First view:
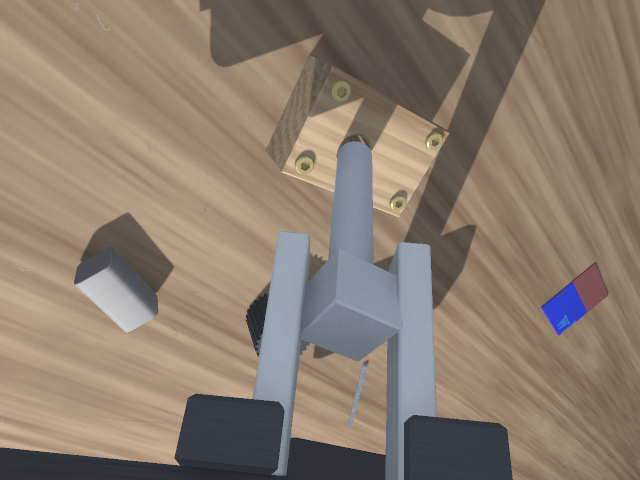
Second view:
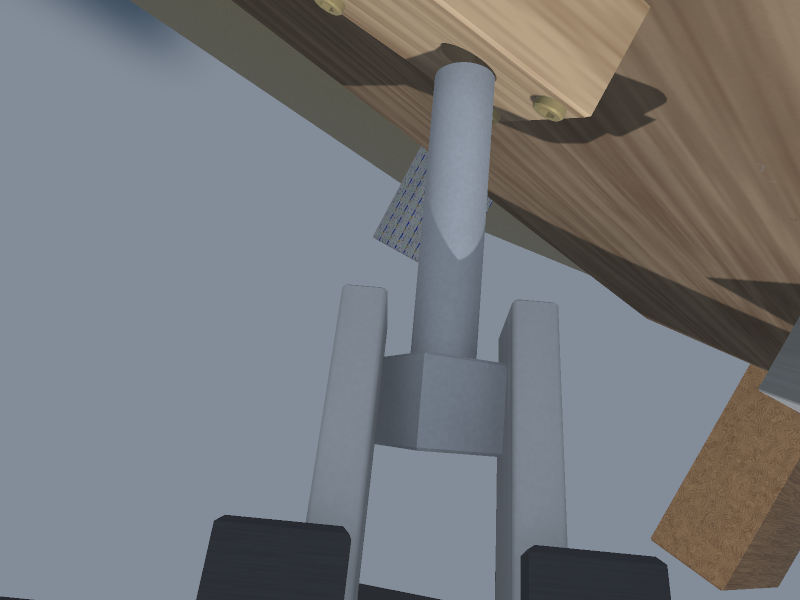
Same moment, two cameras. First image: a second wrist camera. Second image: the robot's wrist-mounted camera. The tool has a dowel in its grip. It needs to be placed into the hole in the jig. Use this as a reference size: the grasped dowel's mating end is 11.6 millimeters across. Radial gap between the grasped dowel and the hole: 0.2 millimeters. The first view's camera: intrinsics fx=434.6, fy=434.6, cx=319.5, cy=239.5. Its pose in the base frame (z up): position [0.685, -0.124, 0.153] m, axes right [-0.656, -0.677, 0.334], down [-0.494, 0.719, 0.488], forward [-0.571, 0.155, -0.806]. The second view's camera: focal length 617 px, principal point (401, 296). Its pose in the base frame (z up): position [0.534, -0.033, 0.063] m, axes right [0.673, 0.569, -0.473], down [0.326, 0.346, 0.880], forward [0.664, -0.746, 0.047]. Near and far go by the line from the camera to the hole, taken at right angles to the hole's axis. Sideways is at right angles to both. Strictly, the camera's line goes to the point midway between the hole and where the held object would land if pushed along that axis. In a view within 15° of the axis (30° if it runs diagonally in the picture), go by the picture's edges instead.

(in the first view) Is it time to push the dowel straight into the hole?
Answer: Not yet. Swing the dowel's back end 26 degrees up in the image and 10 degrees farther from the camera, pivoting on its tip. Move the dowel 0.9 mm up in the image and 1.0 mm farther from the camera. Then push it straight in.
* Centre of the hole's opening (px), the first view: (355, 153)
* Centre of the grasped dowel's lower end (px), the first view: (354, 156)
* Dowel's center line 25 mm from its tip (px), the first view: (352, 203)
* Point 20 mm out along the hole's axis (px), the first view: (381, 174)
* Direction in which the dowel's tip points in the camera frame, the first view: [0.08, -0.69, 0.72]
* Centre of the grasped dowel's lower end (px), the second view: (464, 79)
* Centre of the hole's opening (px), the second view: (465, 63)
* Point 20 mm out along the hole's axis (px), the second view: (416, 155)
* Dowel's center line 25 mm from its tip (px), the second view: (455, 200)
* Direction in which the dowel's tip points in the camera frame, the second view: [0.09, -0.97, 0.21]
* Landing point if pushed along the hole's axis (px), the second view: (471, 66)
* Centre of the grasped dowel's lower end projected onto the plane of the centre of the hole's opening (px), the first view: (351, 153)

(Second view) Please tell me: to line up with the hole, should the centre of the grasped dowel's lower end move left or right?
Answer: Left

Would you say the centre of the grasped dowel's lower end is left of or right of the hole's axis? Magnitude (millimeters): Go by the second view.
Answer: 1.3 mm right
